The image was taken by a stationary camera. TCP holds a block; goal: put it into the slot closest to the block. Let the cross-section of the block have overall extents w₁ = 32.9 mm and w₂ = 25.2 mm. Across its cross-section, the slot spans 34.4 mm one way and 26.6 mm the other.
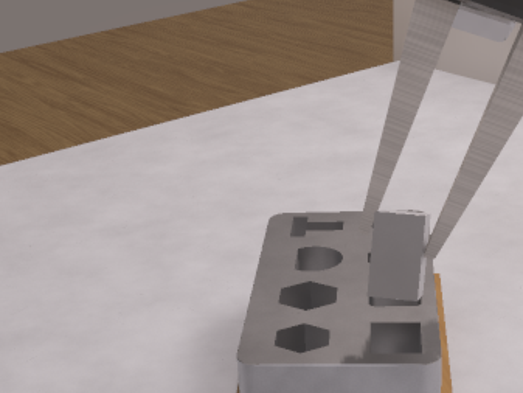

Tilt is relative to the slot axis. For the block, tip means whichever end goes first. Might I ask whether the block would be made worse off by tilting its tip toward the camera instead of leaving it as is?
Yes

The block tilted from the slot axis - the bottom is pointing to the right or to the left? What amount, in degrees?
5° left

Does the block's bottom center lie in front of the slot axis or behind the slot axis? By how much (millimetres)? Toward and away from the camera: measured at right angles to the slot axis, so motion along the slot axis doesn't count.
2.5 mm in front

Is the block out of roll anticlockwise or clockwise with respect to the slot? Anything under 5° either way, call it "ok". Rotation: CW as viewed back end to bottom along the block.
clockwise

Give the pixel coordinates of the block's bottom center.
(395,295)

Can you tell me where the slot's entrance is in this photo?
(395,337)

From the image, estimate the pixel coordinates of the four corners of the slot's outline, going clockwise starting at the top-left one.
(370,322), (420,321), (422,353), (369,353)

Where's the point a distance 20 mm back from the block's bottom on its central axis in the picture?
(399,257)

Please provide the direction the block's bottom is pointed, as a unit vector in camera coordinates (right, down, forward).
[-0.07, 0.99, 0.15]

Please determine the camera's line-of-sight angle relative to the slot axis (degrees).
61

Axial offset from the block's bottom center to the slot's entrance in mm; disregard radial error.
25.8 mm

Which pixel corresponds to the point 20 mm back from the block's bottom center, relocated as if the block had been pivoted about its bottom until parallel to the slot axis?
(395,260)

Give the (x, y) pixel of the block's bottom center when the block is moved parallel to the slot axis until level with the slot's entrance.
(395,339)

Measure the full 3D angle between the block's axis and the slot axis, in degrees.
21
